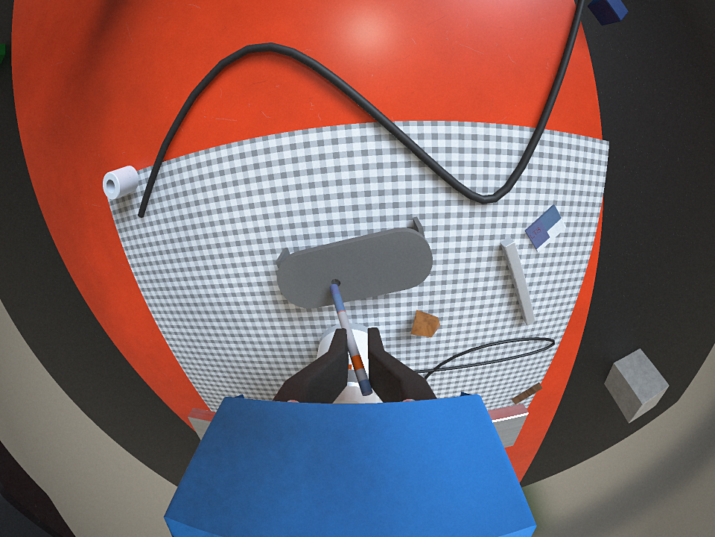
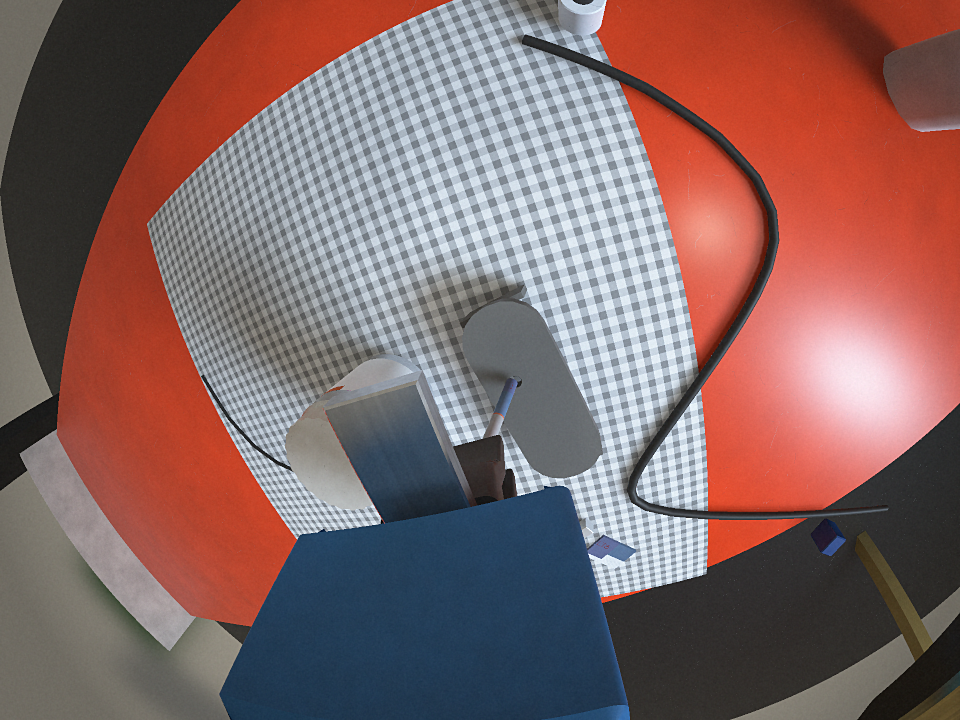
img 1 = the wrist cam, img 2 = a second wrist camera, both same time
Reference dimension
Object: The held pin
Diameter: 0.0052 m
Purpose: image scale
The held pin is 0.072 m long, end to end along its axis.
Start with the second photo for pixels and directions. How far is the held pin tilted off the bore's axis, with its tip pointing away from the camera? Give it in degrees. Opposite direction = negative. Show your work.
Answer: If it were straight, the held pin would be seen about 25° from end-on
It's seen about 47° from end-on
Its rear end leans 47 - 25 = 22° away from the camera, so its tip points towards the camera
Answer: -22
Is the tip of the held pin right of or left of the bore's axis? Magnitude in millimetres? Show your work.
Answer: Tip at (511, 382), bore at (515, 381)
Gap along the axis ≈ 2.7 mm
Pushed straight in, it lands at (512, 380)
Its miss has a component of 3.1 px left
Scale that way ≈ 2.15 px/mm
Offset = 3.1 / 2.15 = 1.4 mm
Answer: Left, 1.4 mm
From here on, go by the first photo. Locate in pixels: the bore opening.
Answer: (335, 283)
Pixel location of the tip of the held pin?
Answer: (333, 287)
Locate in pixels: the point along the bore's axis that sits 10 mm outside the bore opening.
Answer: (334, 292)
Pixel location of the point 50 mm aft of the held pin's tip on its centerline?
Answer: (355, 355)
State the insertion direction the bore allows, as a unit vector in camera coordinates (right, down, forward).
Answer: [0.00, -0.47, 0.88]
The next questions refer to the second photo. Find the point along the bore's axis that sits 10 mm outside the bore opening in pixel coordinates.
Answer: (512, 390)
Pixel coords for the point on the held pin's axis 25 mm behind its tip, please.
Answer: (495, 423)
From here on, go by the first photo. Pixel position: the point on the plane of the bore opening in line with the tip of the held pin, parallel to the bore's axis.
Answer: (334, 284)
